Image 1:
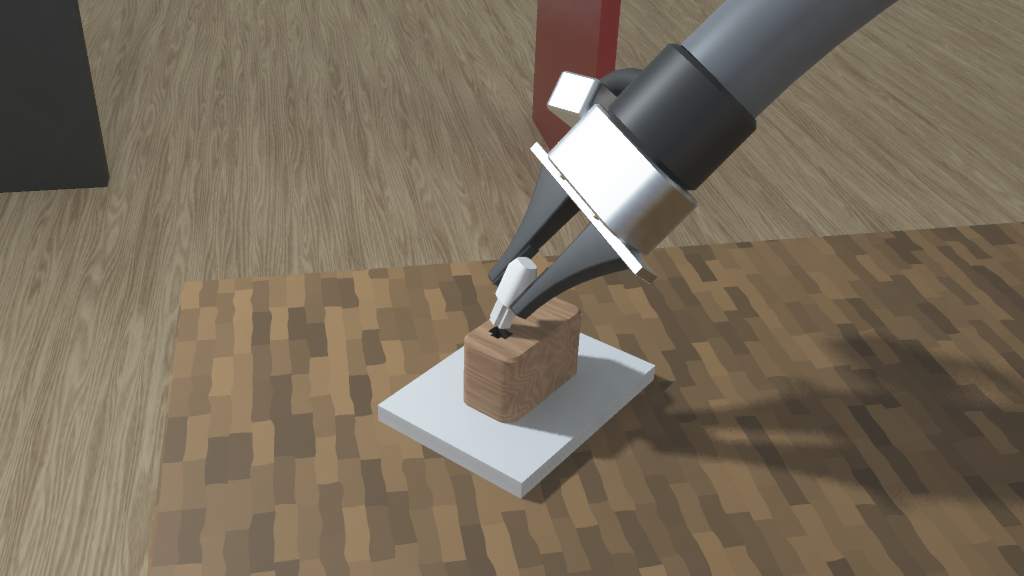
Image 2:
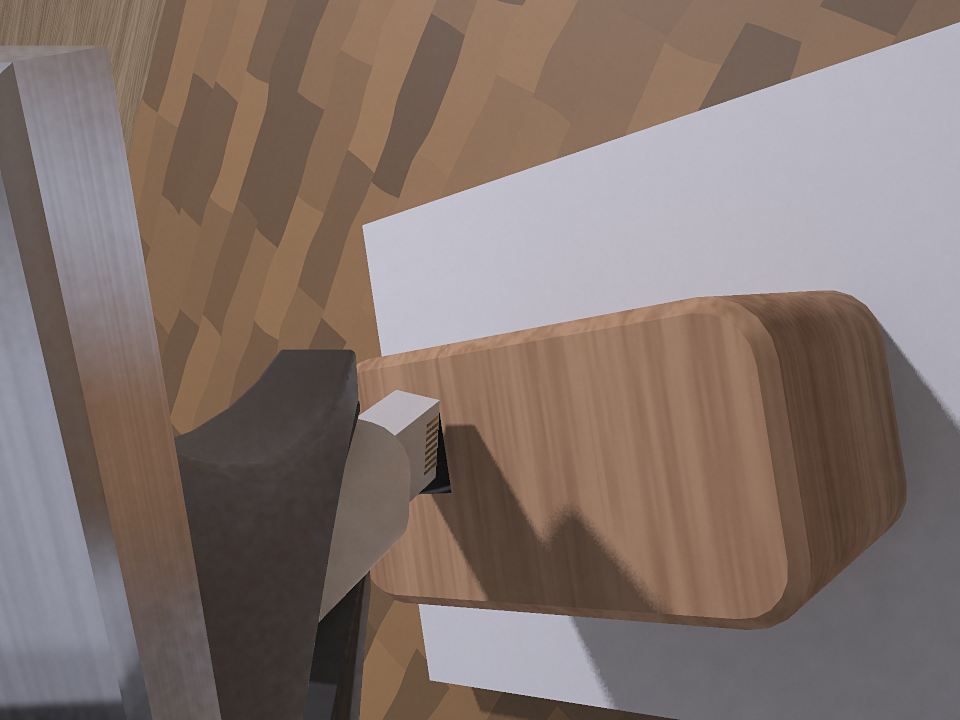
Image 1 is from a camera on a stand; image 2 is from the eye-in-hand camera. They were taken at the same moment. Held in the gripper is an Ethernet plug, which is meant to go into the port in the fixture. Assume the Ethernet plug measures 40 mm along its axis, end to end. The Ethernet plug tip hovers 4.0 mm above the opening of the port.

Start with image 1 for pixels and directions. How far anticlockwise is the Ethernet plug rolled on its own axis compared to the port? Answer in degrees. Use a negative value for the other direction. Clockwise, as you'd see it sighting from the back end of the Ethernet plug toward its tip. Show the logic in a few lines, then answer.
Across its tip, its midline runs from (493, 322) to (505, 322)
Matched to the port, that would run from (494, 324) to (504, 320)
So it's rolled about 22° clockwise
Answer: -22
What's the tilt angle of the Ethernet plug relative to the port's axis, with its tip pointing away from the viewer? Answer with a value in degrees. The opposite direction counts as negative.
-1
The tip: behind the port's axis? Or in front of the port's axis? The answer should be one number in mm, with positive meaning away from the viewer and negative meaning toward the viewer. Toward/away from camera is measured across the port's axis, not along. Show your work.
Image 1: tip at (499, 322), port at (500, 332)
Image 2: tip at (416, 433), port at (426, 451)
Let g be the gap along the axis, d the offset away from image 1's camera, and s the offset to the right in image 1
s ≈ -0.9 mm
In image 1 it looks 5.5 mm out along the axis: 0.83 g + 0.56 d = 5.5
In image 2 it looks 0.7 mm out along the axis: 0.7 g - 0.62 d - 0.36 s = 0.7
Solving: g = 4.0 mm, d = 3.9 mm
Answer: 3.9
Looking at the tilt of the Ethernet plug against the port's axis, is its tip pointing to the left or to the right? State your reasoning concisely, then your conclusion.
Tip at (499, 322)
30 mm back along its center line: (519, 278)
If it were straight, that would be at (501, 275)
The difference has a component of 18.8 px to the right
At about 1.86 px/mm, that's 18.8 / 1.86 = 10.1 mm
Its back end leans asin(10.1 / 30) = 20° that way, so its tip points to the left
Answer: Left
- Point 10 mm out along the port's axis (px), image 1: (501, 317)
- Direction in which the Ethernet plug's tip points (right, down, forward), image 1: [-0.37, 0.80, 0.47]
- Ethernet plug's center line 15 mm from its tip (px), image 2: (360, 479)
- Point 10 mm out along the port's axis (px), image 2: (375, 463)
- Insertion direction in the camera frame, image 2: [0.63, -0.08, 0.77]
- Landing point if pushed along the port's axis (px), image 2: (436, 429)
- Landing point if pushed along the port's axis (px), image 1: (499, 328)
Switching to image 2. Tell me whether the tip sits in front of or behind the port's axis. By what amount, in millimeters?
In front, 2.8 mm
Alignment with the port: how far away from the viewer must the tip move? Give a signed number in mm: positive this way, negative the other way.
2.8
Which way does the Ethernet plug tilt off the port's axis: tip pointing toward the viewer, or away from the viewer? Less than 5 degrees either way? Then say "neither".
Away
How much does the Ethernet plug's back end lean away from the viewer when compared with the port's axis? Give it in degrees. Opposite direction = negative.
-12
